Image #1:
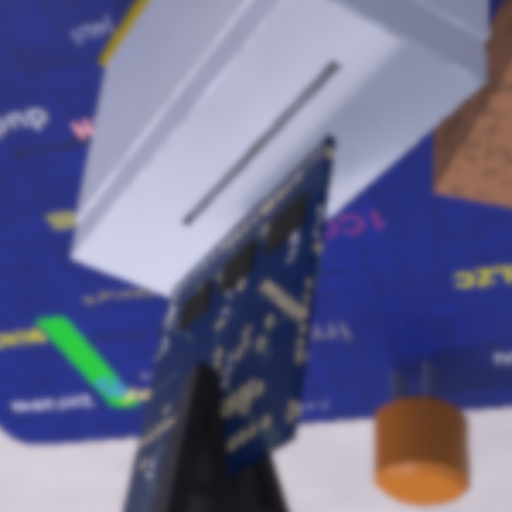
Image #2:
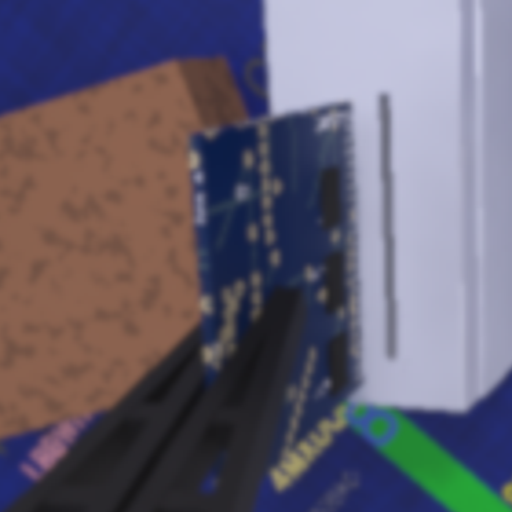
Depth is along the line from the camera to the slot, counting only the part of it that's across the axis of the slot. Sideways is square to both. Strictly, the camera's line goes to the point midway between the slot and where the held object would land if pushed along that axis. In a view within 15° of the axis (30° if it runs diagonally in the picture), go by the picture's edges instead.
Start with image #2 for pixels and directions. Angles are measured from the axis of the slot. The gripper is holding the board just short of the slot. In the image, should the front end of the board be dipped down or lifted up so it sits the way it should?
down

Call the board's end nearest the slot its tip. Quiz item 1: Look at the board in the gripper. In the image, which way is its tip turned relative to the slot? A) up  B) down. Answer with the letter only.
A

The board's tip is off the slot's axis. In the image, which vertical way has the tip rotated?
Up

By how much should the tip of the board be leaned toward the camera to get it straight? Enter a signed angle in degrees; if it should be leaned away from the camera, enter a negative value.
4°
